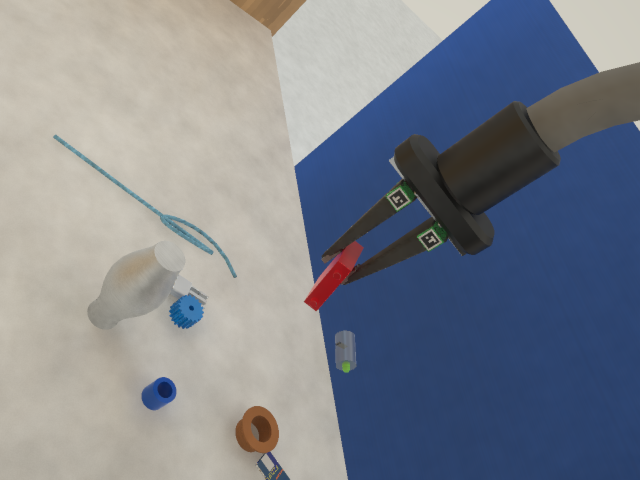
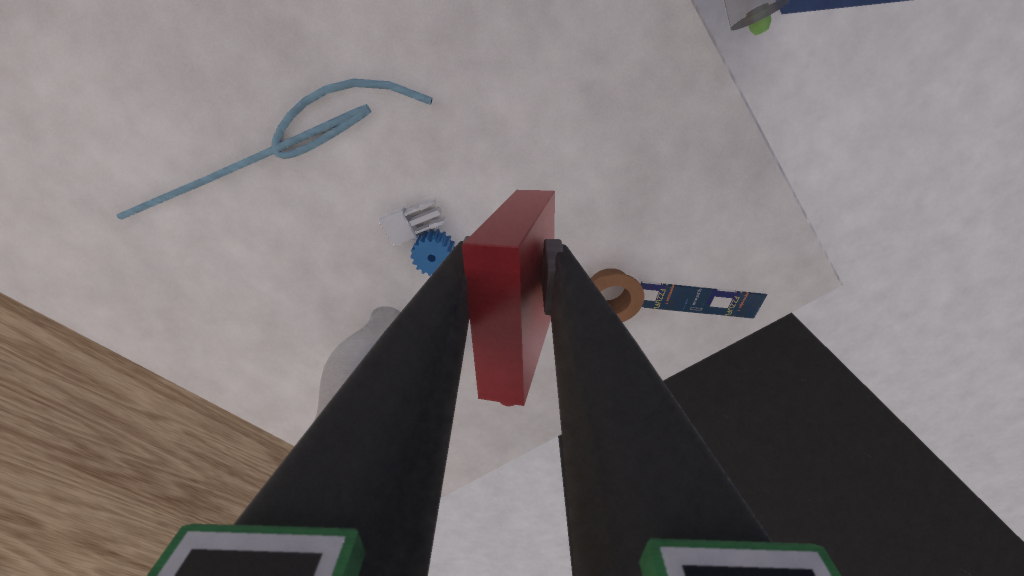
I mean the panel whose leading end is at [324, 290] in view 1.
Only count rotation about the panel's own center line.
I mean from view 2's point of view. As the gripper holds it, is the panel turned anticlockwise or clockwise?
Clockwise
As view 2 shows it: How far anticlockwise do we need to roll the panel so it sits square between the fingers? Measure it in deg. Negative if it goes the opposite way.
14
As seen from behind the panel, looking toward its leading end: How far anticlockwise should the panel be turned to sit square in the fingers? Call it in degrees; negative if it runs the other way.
14
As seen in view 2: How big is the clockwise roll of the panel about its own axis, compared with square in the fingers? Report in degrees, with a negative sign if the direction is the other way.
14
